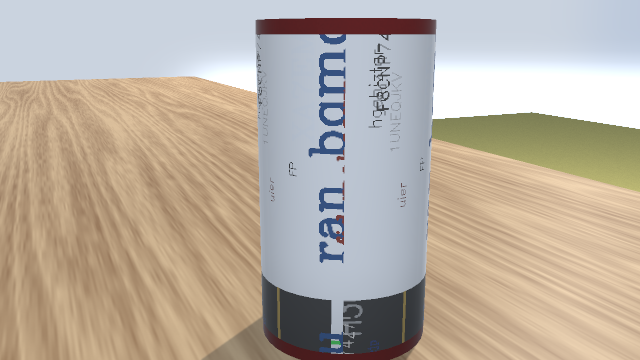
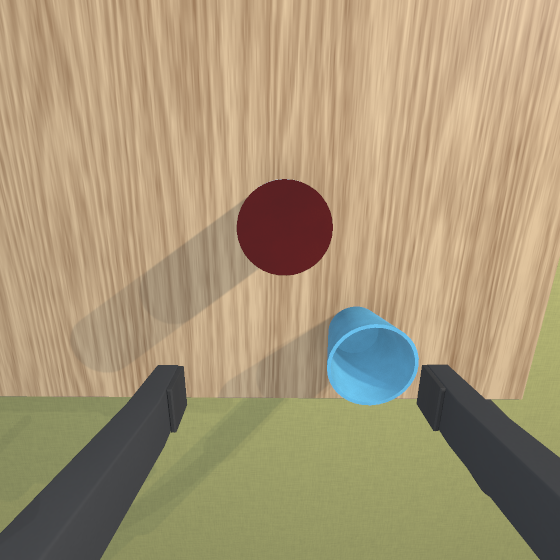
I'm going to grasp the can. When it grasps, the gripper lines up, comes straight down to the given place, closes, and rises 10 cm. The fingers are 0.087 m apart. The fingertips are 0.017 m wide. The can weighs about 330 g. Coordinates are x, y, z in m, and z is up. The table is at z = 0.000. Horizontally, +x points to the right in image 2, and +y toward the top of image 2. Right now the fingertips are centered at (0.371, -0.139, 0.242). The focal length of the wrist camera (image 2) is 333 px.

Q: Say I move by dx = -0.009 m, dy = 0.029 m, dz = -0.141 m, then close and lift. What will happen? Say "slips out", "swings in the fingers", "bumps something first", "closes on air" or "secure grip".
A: secure grip

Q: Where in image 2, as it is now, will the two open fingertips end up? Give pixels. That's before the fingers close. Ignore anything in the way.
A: (219, 240) and (334, 240)

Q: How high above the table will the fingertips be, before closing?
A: 0.102 m

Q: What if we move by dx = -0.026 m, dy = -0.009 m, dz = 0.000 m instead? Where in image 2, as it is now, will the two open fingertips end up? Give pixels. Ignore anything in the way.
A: (119, 407) and (348, 406)

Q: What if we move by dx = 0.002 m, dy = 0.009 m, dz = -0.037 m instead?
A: (208, 322) and (391, 322)
